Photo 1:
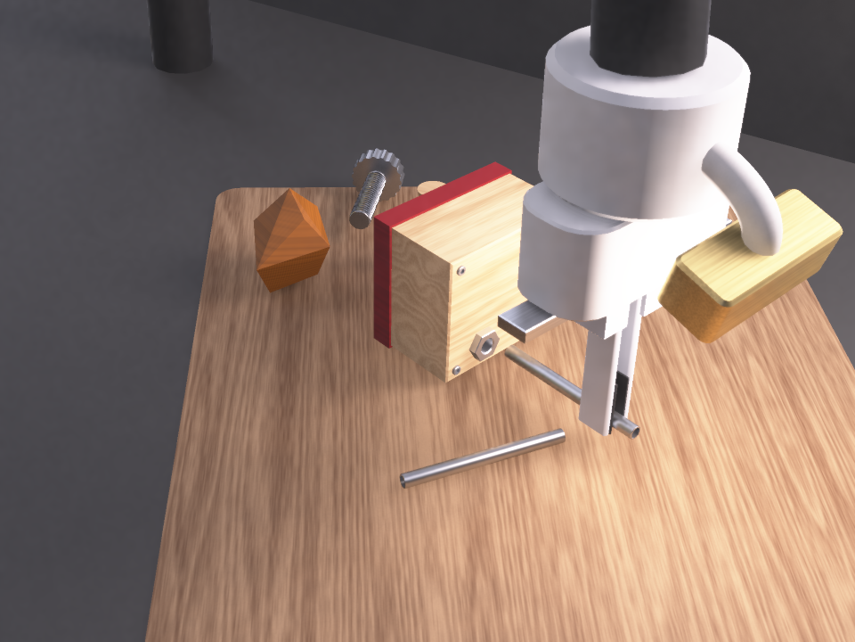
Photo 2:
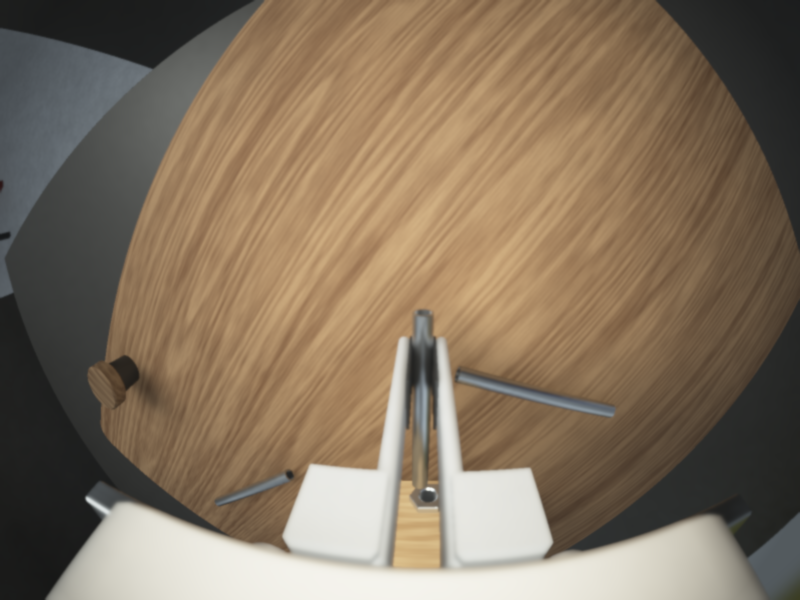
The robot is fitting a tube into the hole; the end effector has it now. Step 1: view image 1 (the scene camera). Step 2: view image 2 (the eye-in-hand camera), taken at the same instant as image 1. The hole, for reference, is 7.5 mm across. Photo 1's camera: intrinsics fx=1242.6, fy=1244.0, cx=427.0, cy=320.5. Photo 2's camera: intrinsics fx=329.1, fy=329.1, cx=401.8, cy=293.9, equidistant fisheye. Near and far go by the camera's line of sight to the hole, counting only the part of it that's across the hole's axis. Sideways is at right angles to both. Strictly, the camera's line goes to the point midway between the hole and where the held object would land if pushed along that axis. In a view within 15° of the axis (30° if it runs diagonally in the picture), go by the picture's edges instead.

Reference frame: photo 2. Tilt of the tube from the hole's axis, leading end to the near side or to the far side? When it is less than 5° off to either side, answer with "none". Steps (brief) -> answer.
Leading end at (419, 483)
50 mm back along its center line: (422, 386)
If it were straight, that would be at (418, 385)
The difference has a component of 1.2 px to the near side
At about 1.61 px/mm, that's 1.2 / 1.61 = 0.7 mm
Its tail end leans asin(0.7 / 50) = 1° that way, so its leading end points to the far side
=> none
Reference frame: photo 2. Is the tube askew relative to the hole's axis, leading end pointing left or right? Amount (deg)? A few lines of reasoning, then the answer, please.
Leading end at (419, 483)
50 mm back along its center line: (422, 386)
If it were straight, that would be at (418, 385)
The difference has a component of 3.4 px right
At about 3.02 px/mm, that's 3.4 / 3.02 = 1.1 mm
Its tail end leans asin(1.1 / 50) = 1° that way, so its leading end points left
=> left, 1°
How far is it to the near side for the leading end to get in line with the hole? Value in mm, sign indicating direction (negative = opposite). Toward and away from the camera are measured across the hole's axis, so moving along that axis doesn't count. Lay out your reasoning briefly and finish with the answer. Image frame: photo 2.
Photo 2: leading end at (419, 483), hole at (428, 495)
Photo 1: leading end at (509, 351), hole at (487, 346)
Let g be the gap along the axis, d the offset away from photo 2's camera, and s the offset to the right in photo 2
s ≈ -3.6 mm
In photo 2 it looks 5.3 mm out along the axis: 0.62 g + 0.79 d + 0.01 s = 5.3
In photo 1 it looks -3.6 mm across the axis (down is positive): 0.69 d + 0.72 s = -3.6
Solving: g = 10.5 mm, d = -1.5 mm
=> -1.5
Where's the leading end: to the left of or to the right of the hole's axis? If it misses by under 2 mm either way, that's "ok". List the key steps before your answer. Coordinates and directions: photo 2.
Leading end at (419, 483), hole at (428, 495)
Gap along the axis ≈ 10.6 mm
Pushed straight in, it lands at (419, 497)
Its miss has a component of 8.3 px left
Scale that way ≈ 2.3 px/mm
Offset = 8.3 / 2.3 = 3.6 mm
=> left
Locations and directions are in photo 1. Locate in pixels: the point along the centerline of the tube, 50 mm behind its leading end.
(590, 403)
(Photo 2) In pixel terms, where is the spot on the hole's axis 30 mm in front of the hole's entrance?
(429, 448)
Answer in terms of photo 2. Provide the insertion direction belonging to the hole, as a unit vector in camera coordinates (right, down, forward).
[0.04, 0.96, 0.29]
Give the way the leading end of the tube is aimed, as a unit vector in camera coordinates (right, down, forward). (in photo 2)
[0.01, 0.95, 0.30]
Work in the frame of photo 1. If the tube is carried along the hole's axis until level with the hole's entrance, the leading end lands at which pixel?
(493, 340)
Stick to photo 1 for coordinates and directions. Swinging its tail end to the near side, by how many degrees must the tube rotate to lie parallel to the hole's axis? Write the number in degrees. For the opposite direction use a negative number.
-1
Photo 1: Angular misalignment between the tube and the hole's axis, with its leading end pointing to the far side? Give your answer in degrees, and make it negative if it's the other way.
1
